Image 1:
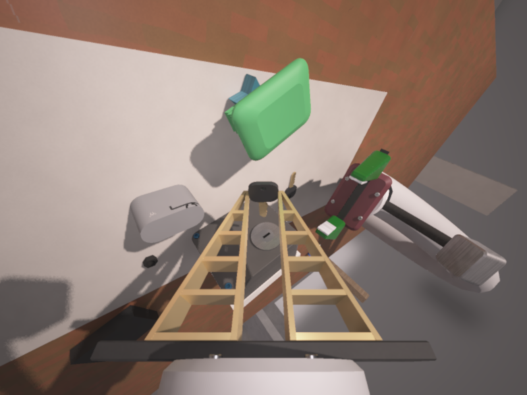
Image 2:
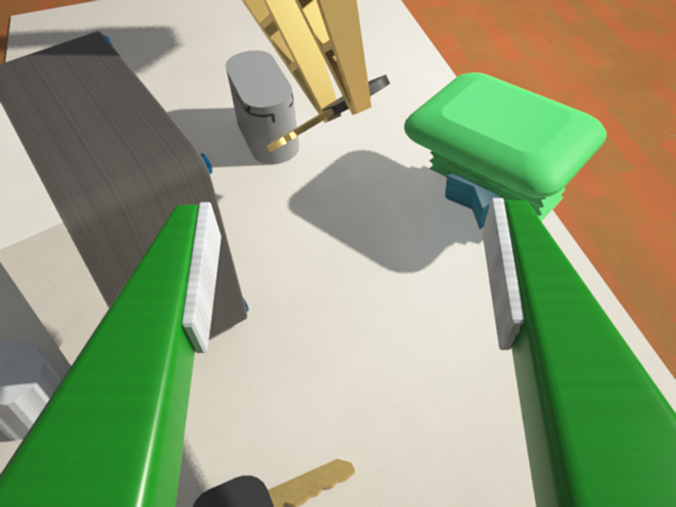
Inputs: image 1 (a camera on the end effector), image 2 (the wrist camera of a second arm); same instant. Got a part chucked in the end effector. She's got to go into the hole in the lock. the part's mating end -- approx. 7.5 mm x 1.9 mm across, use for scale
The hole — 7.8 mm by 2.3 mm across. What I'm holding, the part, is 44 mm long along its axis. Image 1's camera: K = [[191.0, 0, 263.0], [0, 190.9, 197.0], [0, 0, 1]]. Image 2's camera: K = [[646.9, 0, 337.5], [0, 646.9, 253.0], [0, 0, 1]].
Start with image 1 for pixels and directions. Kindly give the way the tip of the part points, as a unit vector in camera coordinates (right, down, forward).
[0.02, 0.57, 0.82]
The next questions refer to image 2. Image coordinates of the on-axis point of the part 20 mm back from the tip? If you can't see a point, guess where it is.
(321, 116)
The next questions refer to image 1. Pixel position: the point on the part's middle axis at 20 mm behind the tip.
(263, 202)
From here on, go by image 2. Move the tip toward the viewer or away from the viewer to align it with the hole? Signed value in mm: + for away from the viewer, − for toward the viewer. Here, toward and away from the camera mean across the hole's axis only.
-1.2
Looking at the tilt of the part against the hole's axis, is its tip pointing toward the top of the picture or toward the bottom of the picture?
Down
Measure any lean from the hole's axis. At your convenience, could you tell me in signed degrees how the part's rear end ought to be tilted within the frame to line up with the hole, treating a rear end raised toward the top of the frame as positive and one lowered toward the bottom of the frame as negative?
-7°
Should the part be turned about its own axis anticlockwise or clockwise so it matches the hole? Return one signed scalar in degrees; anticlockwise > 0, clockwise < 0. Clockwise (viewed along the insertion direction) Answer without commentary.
38
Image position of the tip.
(269, 149)
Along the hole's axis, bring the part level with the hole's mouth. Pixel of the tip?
(195, 181)
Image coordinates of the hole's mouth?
(189, 168)
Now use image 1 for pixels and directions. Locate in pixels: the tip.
(264, 215)
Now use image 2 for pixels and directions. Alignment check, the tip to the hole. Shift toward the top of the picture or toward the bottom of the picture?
Up
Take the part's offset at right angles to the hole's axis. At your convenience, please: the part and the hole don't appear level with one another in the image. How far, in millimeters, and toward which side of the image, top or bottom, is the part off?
Toward the bottom, 4.1 mm
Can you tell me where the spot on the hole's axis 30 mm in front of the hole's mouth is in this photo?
(280, 129)
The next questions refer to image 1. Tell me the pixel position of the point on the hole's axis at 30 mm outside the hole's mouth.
(265, 216)
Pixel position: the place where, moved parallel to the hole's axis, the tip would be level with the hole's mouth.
(265, 231)
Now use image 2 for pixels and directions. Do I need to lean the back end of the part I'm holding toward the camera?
No.
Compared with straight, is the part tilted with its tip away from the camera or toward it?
It's tilted with its tip away from the camera.
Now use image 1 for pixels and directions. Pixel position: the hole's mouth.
(266, 235)
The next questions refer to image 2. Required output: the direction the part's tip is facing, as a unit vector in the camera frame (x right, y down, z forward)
[-0.79, 0.54, -0.27]
